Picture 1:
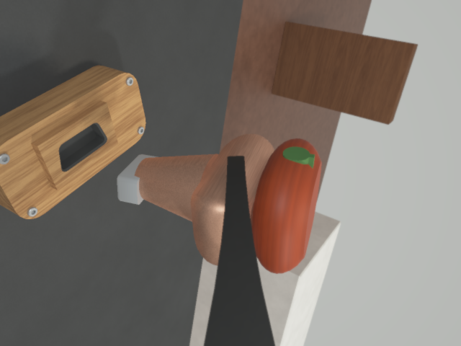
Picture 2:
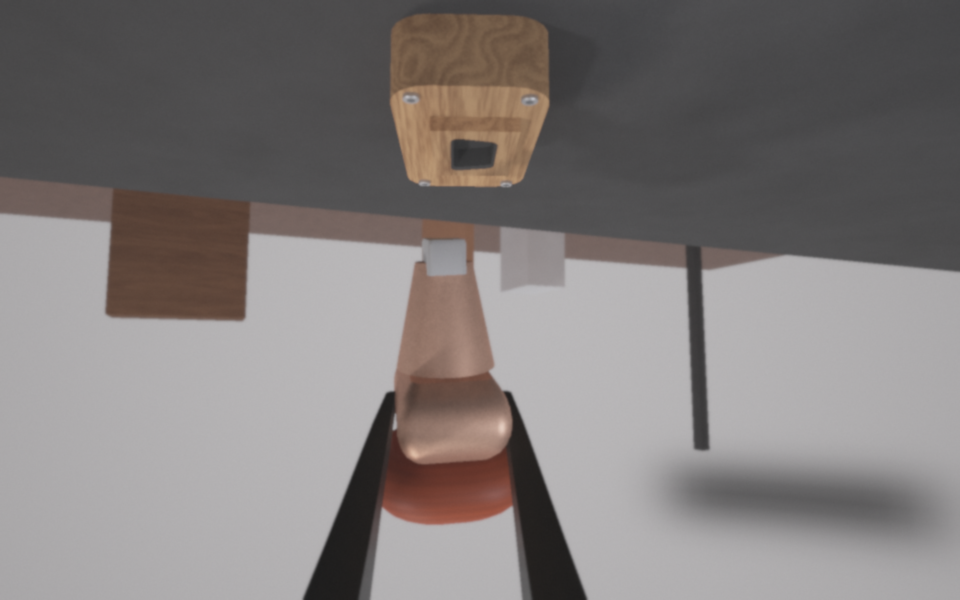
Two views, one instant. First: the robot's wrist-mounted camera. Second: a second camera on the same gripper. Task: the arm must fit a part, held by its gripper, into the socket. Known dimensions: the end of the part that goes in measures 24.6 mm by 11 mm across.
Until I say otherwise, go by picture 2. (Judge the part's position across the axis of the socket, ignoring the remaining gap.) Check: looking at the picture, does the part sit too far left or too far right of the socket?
Too far left
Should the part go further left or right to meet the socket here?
right
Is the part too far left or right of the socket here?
left
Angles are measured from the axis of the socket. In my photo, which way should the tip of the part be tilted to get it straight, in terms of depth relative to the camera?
Away from the camera
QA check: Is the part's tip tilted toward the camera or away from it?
The tip is tilted 14° toward the camera.
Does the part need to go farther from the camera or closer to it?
Closer to the camera, by 2.3 mm.
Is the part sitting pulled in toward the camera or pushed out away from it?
Pushed out away from the camera, 2.3 mm.
